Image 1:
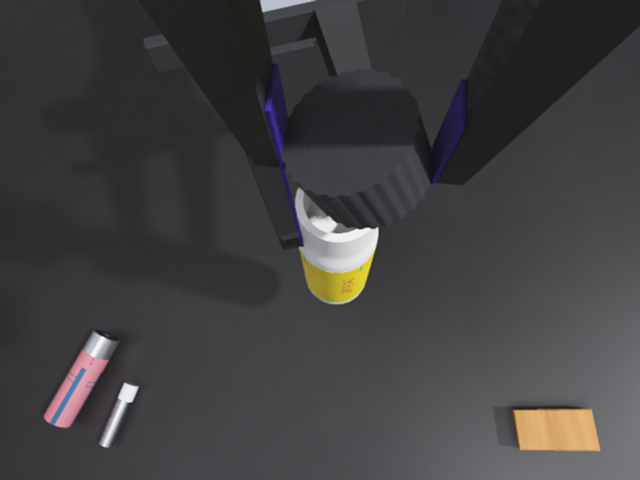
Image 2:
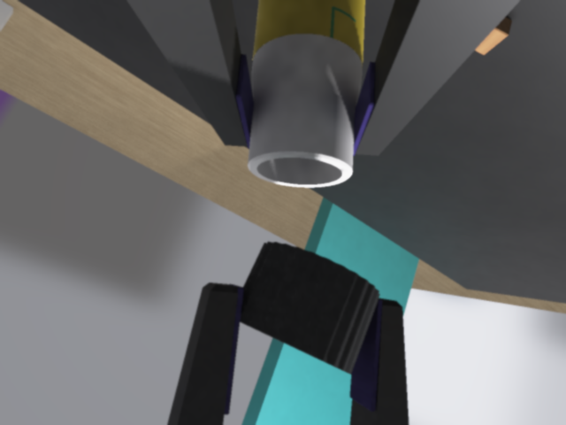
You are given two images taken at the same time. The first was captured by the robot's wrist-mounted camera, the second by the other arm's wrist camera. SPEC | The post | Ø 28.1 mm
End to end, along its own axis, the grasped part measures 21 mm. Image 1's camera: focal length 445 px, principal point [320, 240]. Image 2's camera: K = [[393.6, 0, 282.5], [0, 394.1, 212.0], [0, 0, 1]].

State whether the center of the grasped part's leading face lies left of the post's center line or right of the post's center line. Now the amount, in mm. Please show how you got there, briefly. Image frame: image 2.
Leading end at [319, 270], post at [299, 172]
Gap along the axis ≈ 25.3 mm
Pushed straight on, it lands at [324, 180]
Its miss has a component of 25.7 px right
Scale that way ≈ 3.63 px/mm
Offset = 25.7 / 3.63 = 7.1 mm
So: Right, 7.1 mm

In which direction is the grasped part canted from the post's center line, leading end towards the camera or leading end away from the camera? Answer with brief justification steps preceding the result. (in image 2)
If it were straight, the grasped part would be seen about 86° from end-on
It's seen about 79° from end-on
Its rear end leans 86 - 79 = 7° towards the camera, so its leading end points away from the camera
So: Away

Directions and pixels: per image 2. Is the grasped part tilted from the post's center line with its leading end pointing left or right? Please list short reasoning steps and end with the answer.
Leading end at [319, 270]
20 mm back along its center line: [289, 342]
If it were straight, that would be at [315, 348]
The difference has a component of 26.1 px left
At about 3.92 px/mm, that's 26.1 / 3.92 = 6.7 mm
Its rear end leans asin(6.7 / 20) = 20° that way, so its leading end points right
So: Right

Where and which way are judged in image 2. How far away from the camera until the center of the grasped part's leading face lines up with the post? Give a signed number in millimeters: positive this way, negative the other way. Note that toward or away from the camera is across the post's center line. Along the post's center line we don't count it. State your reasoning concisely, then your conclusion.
Image 2: leading end at [319, 270], post at [299, 172]
Image 1: leading end at [370, 171], post at [338, 200]
Let g be the gap along the axis, d the offset away from image 2's camera, and s the offset to the right in image 2
s ≈ 7.1 mm
In image 2 it looks 25.6 mm out along the axis: 0.95 g + 0.31 d - 0.01 s = 25.6
In image 1 it looks 8.0 mm out along the axis: 0.42 g - 0.86 d + 0.3 s = 8.0
Solving: g = 25.2 mm, d = 5.5 mm
So: -5.5
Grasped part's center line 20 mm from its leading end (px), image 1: [346, 131]
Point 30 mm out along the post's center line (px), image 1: [339, 152]
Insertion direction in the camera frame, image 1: [0.03, 0.34, 0.94]
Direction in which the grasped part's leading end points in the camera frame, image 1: [0.38, 0.33, 0.87]
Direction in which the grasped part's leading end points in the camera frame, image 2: [0.41, -0.87, 0.29]
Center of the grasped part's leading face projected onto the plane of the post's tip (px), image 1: [364, 209]

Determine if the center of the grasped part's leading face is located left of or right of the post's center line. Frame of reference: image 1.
Right

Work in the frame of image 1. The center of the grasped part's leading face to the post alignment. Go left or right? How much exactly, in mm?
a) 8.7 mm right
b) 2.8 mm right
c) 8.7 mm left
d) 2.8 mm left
c

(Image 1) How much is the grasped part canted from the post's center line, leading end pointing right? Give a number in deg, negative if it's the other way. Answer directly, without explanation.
21

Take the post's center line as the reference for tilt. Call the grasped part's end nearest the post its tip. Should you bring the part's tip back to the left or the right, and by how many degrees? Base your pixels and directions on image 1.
The left, 21°
